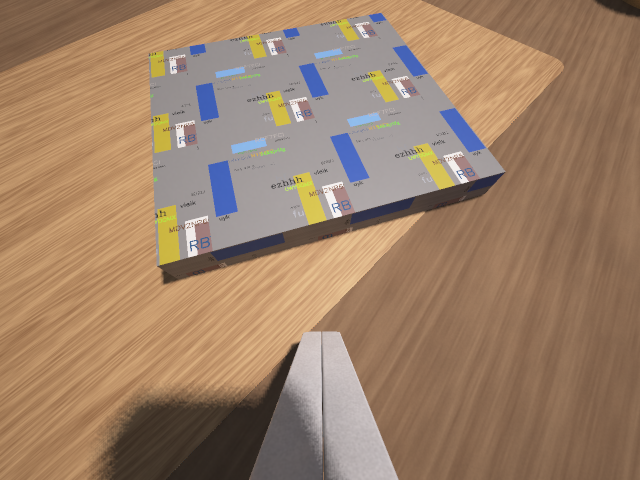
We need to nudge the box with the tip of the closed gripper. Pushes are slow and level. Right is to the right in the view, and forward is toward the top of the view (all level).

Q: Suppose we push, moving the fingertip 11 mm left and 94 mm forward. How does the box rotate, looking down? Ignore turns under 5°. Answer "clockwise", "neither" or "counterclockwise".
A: neither

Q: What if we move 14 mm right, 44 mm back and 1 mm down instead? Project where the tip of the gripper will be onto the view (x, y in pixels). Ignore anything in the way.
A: [362, 471]

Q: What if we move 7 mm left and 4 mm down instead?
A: [305, 338]

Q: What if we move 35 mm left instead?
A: [238, 338]
